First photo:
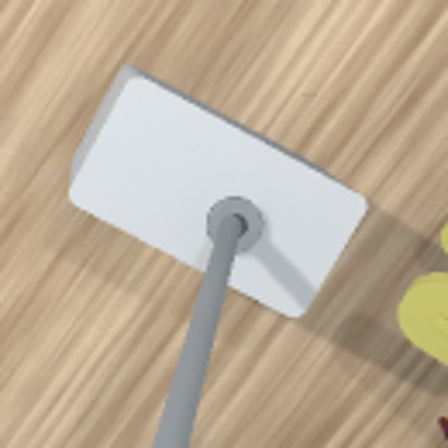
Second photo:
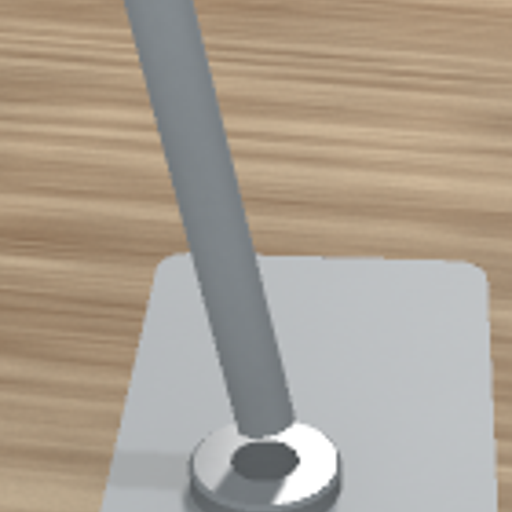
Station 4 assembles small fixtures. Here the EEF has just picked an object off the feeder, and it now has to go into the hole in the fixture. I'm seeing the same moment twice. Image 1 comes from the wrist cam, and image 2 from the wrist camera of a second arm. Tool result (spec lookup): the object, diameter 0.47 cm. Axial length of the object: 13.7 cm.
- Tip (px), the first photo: (231, 225)
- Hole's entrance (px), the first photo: (235, 226)
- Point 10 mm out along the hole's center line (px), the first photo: (242, 236)
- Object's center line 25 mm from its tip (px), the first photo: (219, 268)
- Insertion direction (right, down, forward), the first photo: [-0.01, -0.23, 0.97]
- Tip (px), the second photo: (266, 423)
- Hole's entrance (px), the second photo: (265, 460)
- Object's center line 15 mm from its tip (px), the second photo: (221, 249)
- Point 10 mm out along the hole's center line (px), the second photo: (262, 355)
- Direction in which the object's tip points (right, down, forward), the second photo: [0.20, 0.83, 0.51]
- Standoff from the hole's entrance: 2.5 mm
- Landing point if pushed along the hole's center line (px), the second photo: (267, 449)
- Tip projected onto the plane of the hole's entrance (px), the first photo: (229, 222)
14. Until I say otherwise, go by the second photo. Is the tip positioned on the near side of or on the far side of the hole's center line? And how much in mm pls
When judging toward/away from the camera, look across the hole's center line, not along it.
1.5 mm to the far side
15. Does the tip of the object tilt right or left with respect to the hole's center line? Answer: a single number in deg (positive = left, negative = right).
-12
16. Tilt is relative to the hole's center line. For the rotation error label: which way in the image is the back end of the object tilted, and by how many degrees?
Left, 12°
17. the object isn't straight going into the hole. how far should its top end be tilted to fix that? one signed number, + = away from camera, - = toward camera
-9°
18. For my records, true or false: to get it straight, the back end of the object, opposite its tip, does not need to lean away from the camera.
True
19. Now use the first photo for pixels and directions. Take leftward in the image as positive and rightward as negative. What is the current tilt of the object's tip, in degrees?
-13°
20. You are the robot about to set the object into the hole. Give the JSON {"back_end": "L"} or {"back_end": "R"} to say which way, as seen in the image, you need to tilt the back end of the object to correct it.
{"back_end": "R"}
